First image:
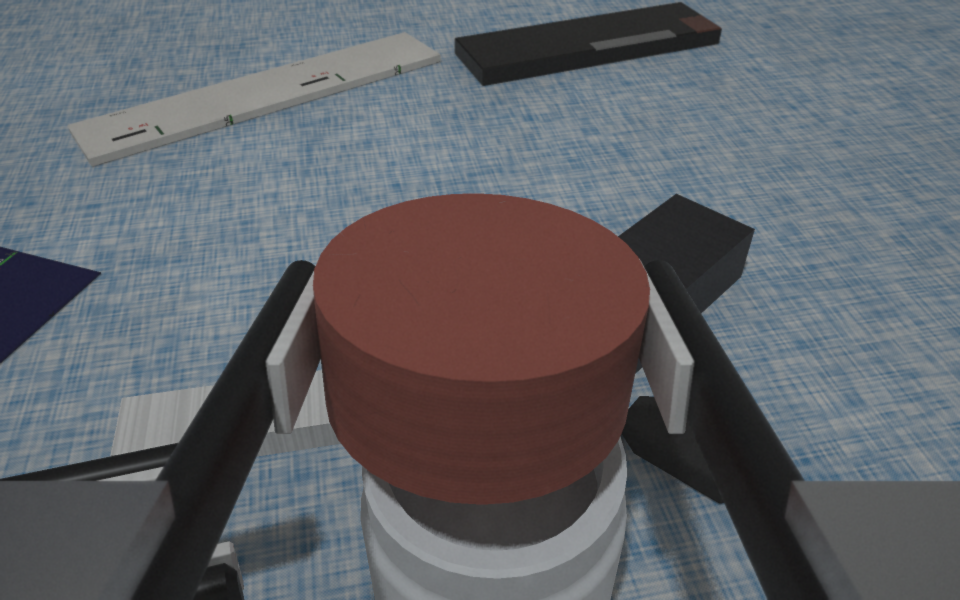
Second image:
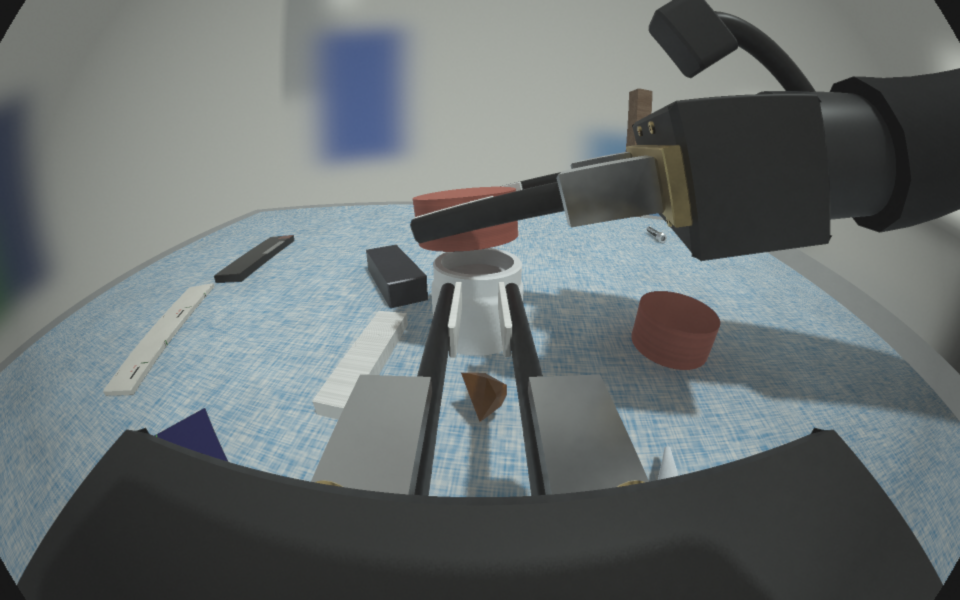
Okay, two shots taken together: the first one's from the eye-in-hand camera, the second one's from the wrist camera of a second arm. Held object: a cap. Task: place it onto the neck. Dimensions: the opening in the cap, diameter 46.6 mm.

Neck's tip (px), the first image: [494, 452]
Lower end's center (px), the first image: [477, 387]
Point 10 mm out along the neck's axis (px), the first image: [495, 415]
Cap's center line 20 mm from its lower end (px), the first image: [481, 288]
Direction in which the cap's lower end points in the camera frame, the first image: [-0.03, 0.82, 0.58]
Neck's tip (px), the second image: [477, 260]
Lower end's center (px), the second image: [468, 238]
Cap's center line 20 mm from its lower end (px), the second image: [464, 198]
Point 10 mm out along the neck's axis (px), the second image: [477, 242]
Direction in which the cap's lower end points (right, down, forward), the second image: [0.08, 0.92, 0.39]
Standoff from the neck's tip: 12.4 mm
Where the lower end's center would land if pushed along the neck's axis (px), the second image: [468, 261]
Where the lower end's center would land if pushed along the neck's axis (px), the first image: [477, 434]
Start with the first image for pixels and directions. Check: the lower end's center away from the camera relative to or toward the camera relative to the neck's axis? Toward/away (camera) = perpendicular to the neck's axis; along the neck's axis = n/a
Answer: Away
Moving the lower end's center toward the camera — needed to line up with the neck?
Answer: Yes
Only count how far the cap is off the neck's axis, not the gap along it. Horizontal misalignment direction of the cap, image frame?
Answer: left
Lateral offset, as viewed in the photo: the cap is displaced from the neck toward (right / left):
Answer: Left
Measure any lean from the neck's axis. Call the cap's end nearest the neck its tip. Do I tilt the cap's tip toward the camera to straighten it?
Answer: No.
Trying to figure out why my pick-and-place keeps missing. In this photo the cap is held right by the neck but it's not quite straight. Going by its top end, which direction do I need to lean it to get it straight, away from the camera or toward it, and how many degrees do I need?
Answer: Toward the camera, 6°
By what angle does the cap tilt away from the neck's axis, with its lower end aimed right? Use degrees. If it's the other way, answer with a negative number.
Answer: -2
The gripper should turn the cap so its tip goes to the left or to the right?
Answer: So the tip goes to the right.
